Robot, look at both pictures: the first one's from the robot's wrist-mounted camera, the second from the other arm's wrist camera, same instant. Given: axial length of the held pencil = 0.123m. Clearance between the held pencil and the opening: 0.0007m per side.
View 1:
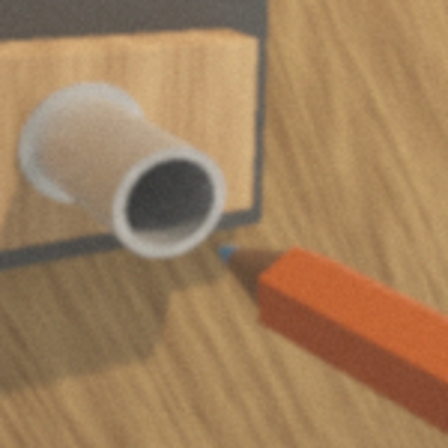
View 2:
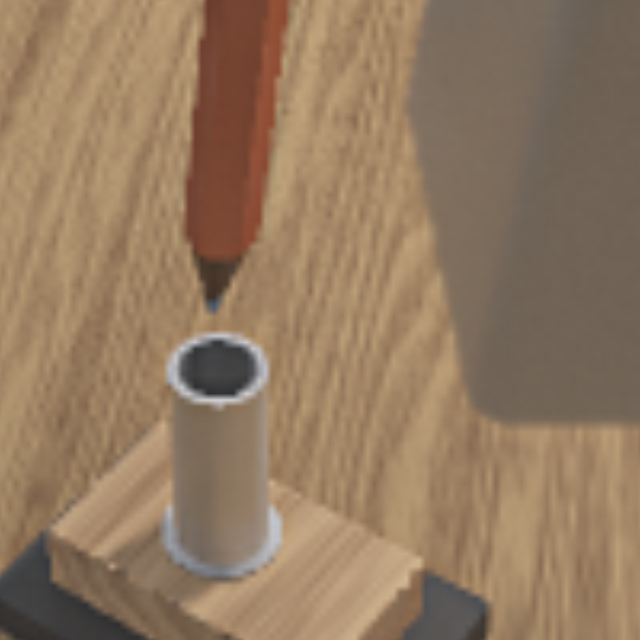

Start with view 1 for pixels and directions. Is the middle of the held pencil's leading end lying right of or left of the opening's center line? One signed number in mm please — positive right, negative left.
+1
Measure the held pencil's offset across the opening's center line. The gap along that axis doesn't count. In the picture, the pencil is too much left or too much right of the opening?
Too much right
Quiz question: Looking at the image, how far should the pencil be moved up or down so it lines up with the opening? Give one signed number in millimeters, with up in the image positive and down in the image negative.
+3 mm
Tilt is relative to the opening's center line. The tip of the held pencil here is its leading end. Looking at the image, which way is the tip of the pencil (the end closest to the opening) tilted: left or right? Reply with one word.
left
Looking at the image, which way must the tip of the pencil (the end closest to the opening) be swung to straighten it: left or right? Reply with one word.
right
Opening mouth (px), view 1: (171, 202)
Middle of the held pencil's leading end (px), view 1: (221, 250)
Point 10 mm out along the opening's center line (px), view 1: (200, 223)
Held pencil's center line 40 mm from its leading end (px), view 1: (428, 361)
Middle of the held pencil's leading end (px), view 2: (211, 311)
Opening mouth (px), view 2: (217, 368)
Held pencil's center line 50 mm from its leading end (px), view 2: (241, 46)
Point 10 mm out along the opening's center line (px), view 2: (216, 318)
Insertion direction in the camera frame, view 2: [0.08, 0.78, 0.62]
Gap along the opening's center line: 14 mm
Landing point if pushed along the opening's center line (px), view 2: (213, 382)
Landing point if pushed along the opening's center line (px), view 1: (178, 219)
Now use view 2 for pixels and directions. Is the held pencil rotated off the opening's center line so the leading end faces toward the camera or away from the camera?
Away
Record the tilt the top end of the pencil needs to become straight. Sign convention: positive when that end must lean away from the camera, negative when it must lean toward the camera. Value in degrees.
5°
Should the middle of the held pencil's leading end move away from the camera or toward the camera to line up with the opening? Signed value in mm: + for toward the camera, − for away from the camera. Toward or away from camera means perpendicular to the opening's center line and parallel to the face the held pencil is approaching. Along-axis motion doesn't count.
-3
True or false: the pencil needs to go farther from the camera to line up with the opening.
True
